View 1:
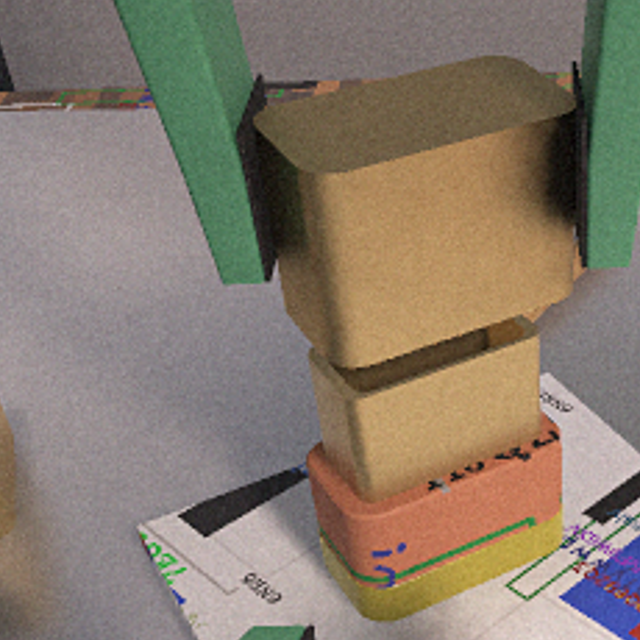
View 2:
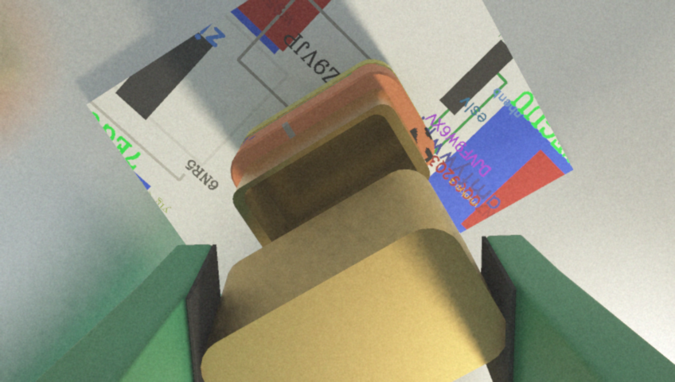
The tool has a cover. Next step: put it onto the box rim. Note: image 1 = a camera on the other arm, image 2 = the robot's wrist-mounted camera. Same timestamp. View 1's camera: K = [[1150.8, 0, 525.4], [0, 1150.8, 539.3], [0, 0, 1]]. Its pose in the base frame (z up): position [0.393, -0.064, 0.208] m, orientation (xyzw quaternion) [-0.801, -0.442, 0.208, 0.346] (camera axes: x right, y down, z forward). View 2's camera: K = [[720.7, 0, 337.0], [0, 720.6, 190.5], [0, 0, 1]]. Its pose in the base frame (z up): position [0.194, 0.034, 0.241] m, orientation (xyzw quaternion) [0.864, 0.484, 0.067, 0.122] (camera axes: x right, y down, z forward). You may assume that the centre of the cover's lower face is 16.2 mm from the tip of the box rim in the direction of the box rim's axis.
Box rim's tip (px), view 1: x=424, y=341
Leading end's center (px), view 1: x=430, y=297
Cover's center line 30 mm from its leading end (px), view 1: x=418, y=121
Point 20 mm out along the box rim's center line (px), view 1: x=413, y=241
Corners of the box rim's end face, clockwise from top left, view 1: x=301, y=350, x=490, y=287, x=545, y=333, x=348, y=403
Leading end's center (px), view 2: x=347, y=268
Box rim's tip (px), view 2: x=330, y=187
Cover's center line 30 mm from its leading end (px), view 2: x=353, y=346
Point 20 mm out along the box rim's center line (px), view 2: x=329, y=216
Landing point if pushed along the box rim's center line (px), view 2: x=346, y=240
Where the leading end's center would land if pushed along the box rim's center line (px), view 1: x=438, y=378
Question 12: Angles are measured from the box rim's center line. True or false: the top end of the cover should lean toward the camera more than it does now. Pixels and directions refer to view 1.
False
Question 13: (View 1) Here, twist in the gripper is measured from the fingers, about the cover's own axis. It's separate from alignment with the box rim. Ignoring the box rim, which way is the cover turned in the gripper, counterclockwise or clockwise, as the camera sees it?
It's turned counterclockwise in the gripper.
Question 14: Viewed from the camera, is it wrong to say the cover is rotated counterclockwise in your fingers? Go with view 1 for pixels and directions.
No
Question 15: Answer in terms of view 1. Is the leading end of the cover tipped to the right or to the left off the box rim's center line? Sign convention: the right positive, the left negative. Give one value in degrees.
-1.2
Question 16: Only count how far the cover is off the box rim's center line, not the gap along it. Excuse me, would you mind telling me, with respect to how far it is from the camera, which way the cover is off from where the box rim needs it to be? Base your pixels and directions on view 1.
Too near the camera
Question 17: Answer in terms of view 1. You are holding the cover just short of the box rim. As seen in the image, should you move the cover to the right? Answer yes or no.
No
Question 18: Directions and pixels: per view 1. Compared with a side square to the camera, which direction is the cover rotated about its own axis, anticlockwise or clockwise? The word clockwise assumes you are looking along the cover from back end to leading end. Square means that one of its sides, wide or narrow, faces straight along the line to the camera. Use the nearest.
Anticlockwise
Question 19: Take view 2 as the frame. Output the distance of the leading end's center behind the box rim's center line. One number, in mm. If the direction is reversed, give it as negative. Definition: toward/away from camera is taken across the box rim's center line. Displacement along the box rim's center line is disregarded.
12
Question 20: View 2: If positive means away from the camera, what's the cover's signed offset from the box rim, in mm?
+12 mm
